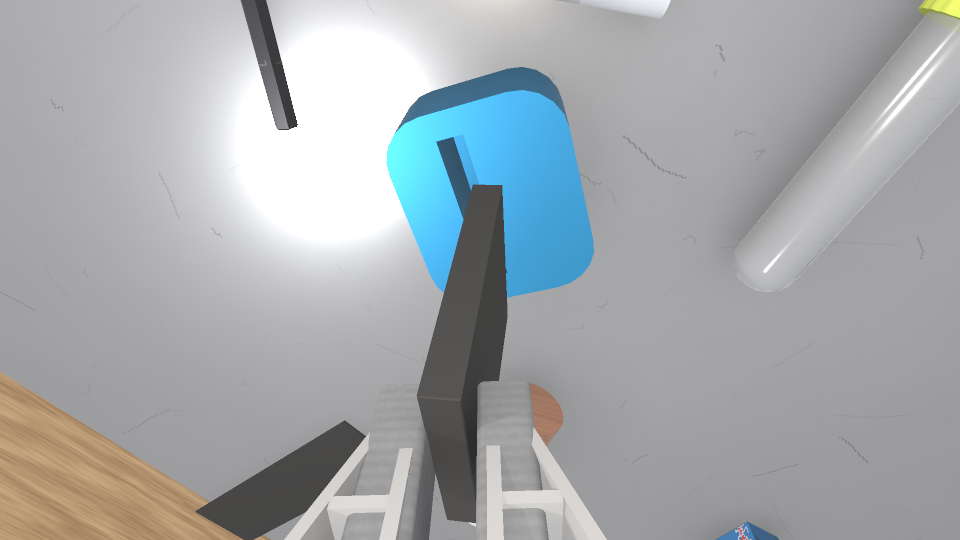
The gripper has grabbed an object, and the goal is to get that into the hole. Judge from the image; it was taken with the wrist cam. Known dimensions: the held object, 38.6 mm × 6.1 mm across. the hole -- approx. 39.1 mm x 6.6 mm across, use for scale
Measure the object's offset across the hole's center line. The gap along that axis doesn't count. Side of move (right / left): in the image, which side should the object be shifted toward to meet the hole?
Left
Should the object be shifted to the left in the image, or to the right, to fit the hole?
It should be shifted to the left.
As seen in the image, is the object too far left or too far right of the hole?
Too far right
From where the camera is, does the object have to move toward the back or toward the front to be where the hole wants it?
front
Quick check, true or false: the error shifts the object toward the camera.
False
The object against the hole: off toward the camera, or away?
away
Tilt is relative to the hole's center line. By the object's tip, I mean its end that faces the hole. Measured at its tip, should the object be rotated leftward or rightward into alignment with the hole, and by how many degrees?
Leftward, 4°
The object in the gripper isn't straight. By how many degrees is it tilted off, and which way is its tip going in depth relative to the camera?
10°, tip toward the camera
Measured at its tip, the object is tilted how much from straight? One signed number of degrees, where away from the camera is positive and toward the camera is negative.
-10°
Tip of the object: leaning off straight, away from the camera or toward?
Toward
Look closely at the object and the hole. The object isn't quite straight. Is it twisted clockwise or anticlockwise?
clockwise
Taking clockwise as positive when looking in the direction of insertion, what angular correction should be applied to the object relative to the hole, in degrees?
-14°
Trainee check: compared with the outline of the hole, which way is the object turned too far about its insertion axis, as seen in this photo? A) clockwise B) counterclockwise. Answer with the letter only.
A
